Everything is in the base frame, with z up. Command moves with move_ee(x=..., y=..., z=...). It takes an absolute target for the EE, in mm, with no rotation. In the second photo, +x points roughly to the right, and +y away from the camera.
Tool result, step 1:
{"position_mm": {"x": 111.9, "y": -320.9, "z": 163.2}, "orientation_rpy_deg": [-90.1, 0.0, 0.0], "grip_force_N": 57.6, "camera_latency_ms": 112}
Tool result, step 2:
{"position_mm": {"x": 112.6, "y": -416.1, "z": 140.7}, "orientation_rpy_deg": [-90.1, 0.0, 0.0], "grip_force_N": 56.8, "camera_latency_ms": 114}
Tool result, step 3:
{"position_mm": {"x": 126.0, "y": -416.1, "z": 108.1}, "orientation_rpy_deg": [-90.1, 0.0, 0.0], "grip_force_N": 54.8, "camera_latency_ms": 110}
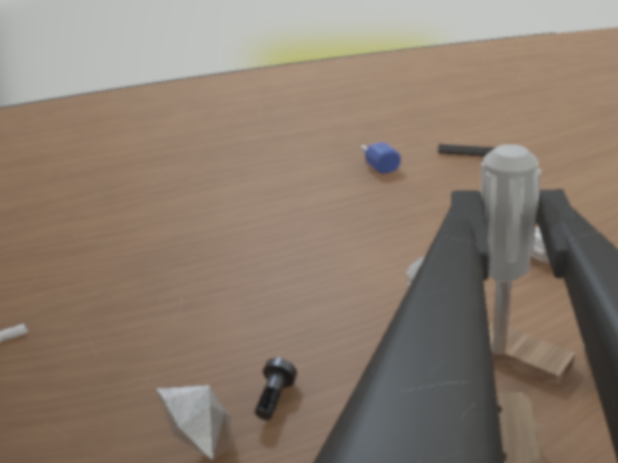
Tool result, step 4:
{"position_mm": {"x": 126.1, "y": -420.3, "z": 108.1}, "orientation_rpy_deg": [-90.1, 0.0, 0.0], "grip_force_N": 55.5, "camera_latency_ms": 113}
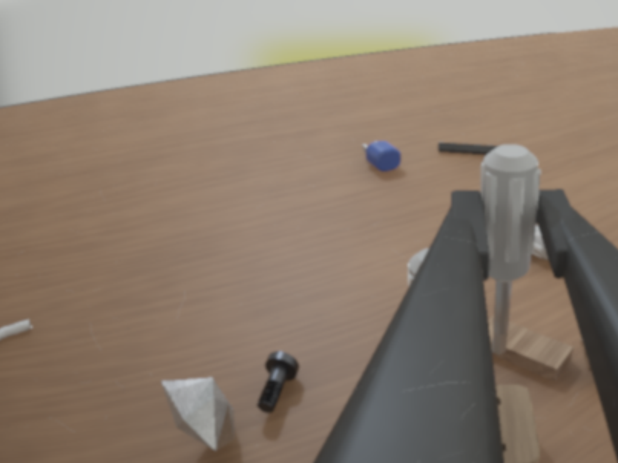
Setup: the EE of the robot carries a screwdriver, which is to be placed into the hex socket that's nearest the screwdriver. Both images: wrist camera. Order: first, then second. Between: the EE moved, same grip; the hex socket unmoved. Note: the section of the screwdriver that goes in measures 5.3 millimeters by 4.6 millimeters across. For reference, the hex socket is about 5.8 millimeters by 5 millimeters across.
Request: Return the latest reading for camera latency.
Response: 113 ms
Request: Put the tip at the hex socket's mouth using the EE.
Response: move_ee(x=126.1, y=-420.4, z=79.5)
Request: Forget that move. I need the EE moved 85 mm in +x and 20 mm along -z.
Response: move_ee(x=211.1, y=-420.3, z=88.1)
